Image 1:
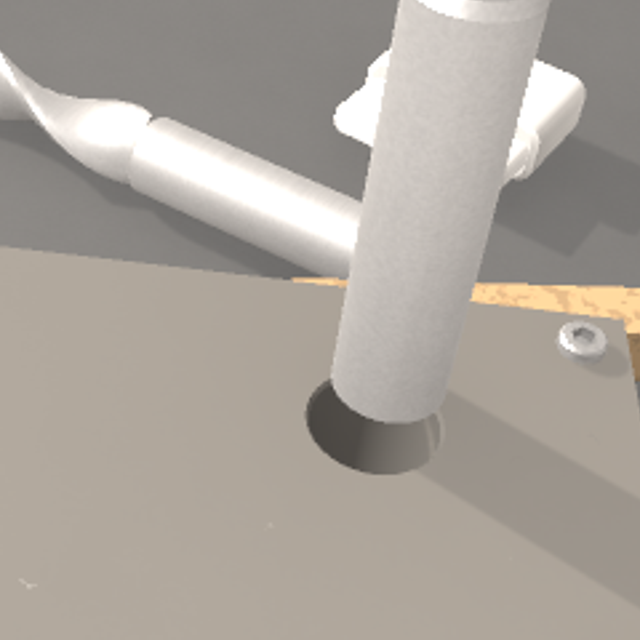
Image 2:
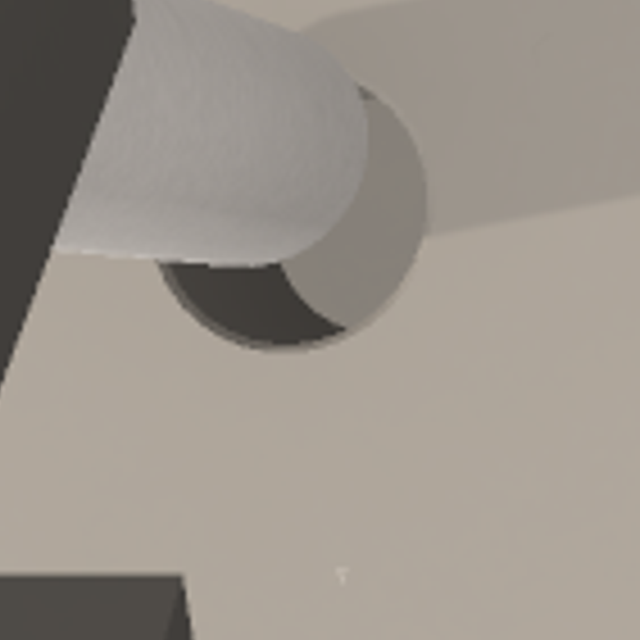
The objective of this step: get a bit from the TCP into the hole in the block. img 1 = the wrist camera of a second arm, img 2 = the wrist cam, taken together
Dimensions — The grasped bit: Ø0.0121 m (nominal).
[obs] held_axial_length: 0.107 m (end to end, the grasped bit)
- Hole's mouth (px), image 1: [375, 421]
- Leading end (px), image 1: [386, 389]
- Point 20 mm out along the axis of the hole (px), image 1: [409, 279]
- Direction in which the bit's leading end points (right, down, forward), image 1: [-0.07, 0.73, 0.68]
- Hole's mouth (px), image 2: [290, 205]
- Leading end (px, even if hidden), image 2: [255, 146]
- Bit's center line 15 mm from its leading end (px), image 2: [174, 127]
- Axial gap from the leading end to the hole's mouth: 2 mm
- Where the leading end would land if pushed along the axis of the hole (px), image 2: [262, 147]
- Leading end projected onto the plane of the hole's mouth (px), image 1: [384, 399]
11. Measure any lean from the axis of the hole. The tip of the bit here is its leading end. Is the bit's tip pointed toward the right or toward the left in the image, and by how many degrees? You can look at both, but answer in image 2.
Toward the right, 2°
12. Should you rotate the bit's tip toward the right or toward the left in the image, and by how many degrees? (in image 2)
Toward the left, 2°
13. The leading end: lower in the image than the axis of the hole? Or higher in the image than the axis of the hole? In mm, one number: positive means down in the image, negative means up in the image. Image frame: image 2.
-3
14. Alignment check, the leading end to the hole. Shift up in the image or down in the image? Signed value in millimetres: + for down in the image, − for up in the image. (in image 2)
3
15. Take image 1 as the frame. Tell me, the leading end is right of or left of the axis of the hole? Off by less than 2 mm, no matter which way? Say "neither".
neither
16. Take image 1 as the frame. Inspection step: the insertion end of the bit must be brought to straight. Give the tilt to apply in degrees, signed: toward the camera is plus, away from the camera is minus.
-2°
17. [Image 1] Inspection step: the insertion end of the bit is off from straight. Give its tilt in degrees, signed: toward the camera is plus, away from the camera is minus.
2°
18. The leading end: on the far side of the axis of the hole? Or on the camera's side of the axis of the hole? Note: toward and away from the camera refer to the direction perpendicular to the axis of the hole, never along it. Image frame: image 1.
Far side
